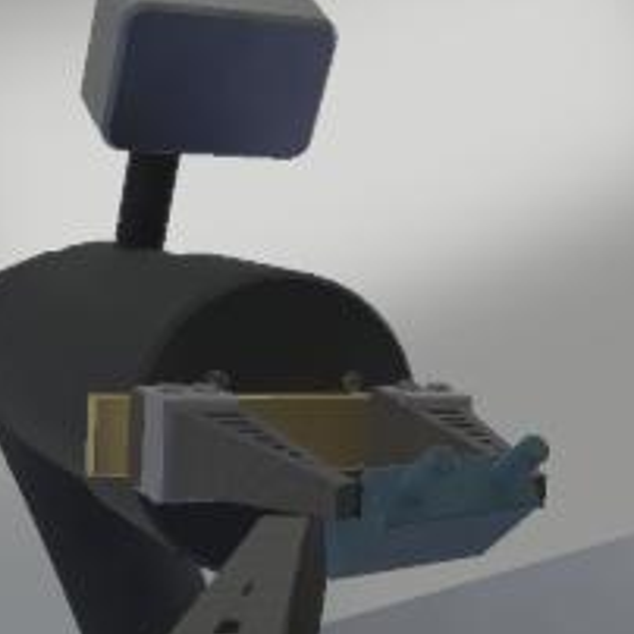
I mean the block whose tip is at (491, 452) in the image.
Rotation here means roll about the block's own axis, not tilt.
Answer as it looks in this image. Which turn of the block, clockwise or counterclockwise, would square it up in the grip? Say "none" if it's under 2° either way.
Clockwise
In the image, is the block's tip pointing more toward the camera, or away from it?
Toward
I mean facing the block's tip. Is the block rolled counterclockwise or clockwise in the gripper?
Counterclockwise
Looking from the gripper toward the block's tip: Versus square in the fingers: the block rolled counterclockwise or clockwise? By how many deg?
Clockwise, 5°
